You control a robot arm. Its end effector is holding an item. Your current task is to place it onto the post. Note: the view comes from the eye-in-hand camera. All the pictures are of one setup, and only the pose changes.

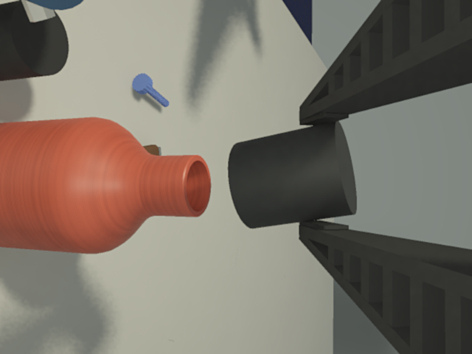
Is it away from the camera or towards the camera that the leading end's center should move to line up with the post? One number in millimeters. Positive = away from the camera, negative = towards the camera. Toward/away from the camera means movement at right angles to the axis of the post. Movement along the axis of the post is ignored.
6
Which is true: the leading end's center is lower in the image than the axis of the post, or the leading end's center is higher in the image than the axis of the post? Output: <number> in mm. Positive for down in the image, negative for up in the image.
0
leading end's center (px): [245, 185]
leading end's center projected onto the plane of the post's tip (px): [189, 185]
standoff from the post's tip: 20 mm

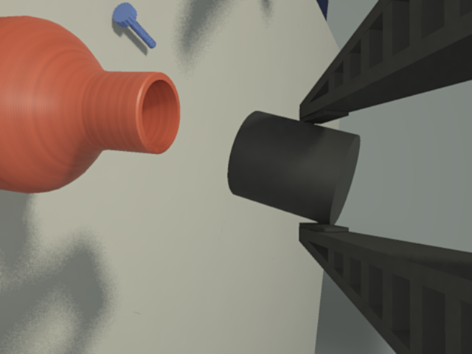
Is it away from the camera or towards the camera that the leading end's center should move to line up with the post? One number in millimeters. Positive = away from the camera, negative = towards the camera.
-29
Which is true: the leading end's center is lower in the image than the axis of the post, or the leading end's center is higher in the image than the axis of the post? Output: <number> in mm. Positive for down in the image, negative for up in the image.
10
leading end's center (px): [247, 153]
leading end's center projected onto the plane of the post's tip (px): [207, 150]
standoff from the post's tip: 14 mm

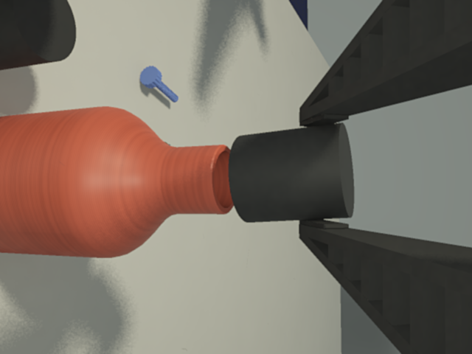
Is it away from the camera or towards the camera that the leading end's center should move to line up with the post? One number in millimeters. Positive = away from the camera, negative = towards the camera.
-5
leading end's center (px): [245, 179]
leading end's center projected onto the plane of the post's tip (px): [231, 179]
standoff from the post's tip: 4 mm

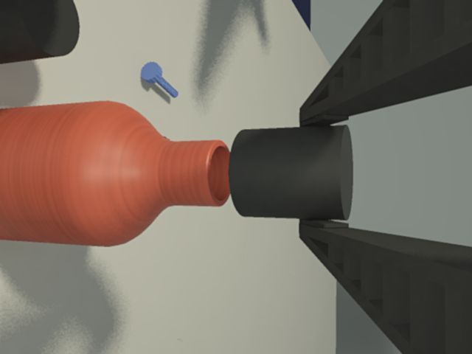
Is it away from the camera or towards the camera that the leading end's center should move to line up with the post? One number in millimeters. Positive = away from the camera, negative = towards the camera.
0
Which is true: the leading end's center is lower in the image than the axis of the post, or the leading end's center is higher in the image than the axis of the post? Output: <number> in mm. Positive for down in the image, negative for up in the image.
0
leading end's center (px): [244, 173]
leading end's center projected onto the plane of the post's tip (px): [221, 173]
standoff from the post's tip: 8 mm

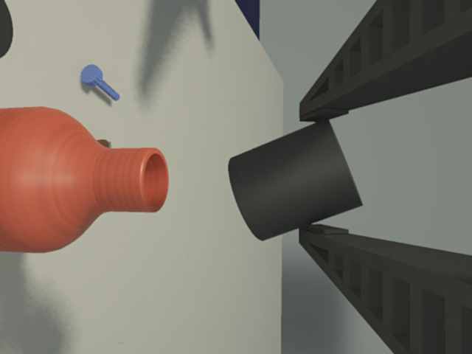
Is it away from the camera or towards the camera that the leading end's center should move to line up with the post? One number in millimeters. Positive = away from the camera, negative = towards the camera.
1
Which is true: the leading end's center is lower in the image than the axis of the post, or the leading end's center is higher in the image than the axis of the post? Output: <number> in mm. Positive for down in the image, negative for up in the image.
6
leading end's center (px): [247, 198]
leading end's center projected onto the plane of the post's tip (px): [154, 197]
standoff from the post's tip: 31 mm

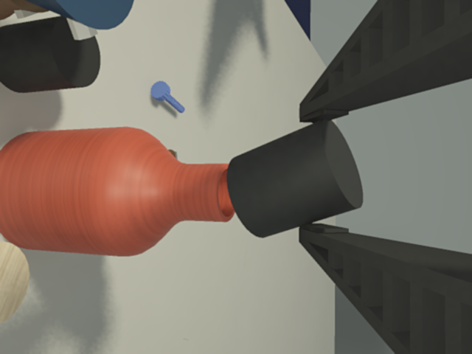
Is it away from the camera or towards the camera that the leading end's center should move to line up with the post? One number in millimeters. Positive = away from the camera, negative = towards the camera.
16
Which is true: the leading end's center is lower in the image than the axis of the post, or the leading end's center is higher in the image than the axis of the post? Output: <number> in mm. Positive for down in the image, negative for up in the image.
1
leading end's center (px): [251, 196]
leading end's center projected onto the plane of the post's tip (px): [209, 195]
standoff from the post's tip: 15 mm

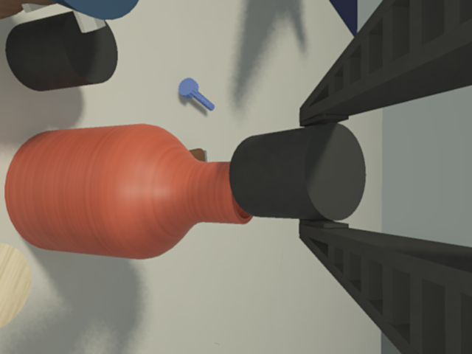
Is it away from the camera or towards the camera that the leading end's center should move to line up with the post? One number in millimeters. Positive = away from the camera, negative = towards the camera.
0
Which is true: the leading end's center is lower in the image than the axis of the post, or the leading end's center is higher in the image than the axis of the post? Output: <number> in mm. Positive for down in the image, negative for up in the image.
-6
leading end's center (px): [260, 176]
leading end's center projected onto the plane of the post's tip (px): [245, 176]
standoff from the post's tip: 5 mm

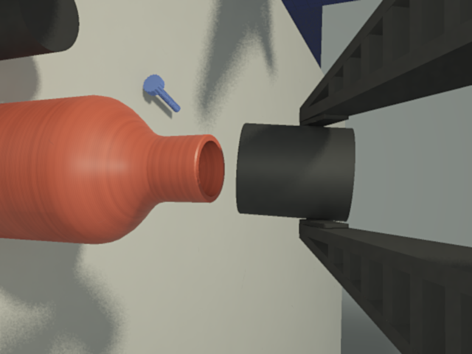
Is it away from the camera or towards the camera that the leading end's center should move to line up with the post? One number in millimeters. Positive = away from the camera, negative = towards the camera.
0
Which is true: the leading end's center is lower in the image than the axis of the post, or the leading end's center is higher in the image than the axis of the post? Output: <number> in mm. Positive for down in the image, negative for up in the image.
0
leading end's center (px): [242, 168]
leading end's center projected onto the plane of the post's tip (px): [211, 168]
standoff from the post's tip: 10 mm
